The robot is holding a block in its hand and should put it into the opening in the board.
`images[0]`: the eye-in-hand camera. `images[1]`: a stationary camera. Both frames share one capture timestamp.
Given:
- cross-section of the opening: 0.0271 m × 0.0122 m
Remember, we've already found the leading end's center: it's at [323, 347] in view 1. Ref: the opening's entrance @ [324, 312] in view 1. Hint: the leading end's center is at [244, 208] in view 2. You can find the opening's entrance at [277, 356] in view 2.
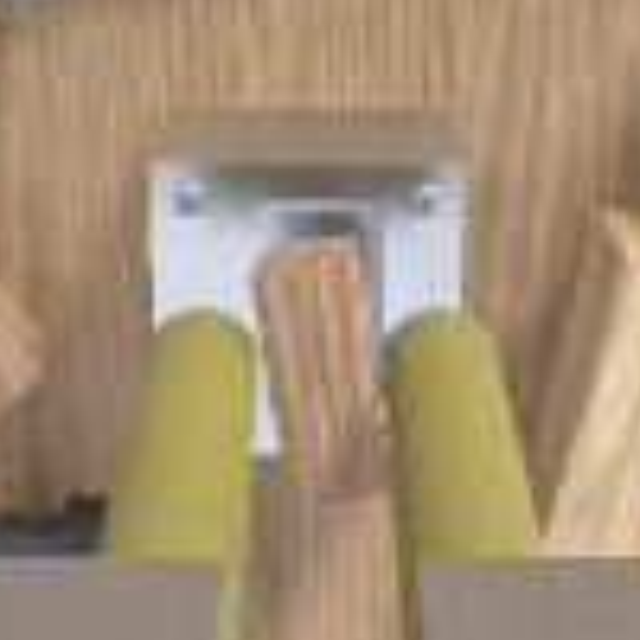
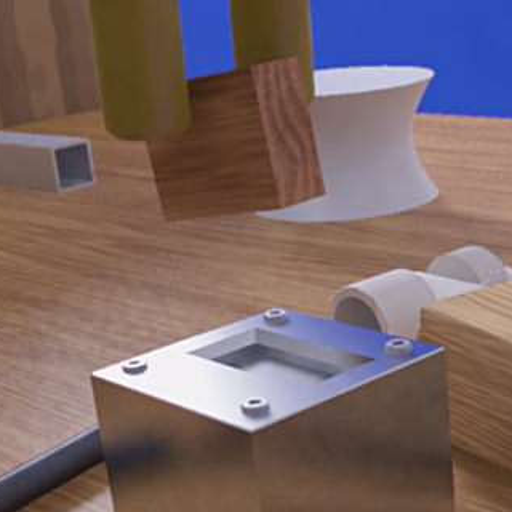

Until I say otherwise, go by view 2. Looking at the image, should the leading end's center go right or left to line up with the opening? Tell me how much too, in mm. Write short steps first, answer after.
Leading end at [244, 208], opening at [277, 356]
Gap along the axis ≈ 24.8 mm
Pushed straight in, it lands at [261, 351]
Its miss has a component of 15.5 px left
Scale that way ≈ 5.91 px/mm
Offset = 15.5 / 5.91 = 2.6 mm
Final answer: right, 2.6 mm
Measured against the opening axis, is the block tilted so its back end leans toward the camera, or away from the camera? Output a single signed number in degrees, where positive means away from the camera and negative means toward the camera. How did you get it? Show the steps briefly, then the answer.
If it were straight, the block would be seen about 78° from end-on
It's seen about 84° from end-on
Its back end leans 84 - 78 = 6° away from the camera, so its leading end points toward the camera
Final answer: 6
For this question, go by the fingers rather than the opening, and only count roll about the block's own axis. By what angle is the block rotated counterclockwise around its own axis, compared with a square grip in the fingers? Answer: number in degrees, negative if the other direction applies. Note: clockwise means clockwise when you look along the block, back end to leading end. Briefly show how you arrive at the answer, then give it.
Across its leading end, its midline runs from [188, 215] to [304, 201]
Square in the fingers, that would run from [197, 212] to [295, 204]
So it's rolled about 9° counterclockwise
Final answer: 9
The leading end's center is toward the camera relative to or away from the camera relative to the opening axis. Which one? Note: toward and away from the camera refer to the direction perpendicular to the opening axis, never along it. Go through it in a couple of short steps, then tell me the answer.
View 2: leading end at [244, 208], opening at [277, 356]
View 1: leading end at [323, 347], opening at [324, 312]
Let g be the gap along the axis, d the offset away from view 2's camera, and s the offset to the right in view 2
s ≈ -2.6 mm
In view 2 it looks 24.5 mm out along the axis: 0.95 g + 0.33 d = 24.5
In view 1 it looks 4.2 mm out along the axis: 0.33 g - 0.74 d + 0.58 s = 4.2
Solving: g = 24.7 mm, d = 3.3 mm
Final answer: away
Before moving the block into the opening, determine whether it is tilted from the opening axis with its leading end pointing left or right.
right
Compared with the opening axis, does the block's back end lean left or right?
left
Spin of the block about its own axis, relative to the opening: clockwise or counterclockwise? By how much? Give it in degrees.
counterclockwise, 9°
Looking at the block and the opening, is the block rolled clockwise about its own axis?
no
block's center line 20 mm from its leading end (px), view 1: [321, 384]
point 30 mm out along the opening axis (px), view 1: [323, 395]
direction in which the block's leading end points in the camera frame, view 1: [0.01, -0.22, 0.97]
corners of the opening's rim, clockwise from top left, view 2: [199, 351], [254, 332], [359, 360], [304, 383]
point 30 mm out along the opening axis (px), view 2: [257, 179]
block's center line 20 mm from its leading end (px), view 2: [216, 84]
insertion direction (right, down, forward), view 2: [0.08, 0.93, 0.37]
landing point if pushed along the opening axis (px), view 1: [323, 283]
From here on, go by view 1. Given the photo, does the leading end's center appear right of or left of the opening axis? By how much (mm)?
left, 0.1 mm
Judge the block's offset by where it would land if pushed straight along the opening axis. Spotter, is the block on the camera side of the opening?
Yes
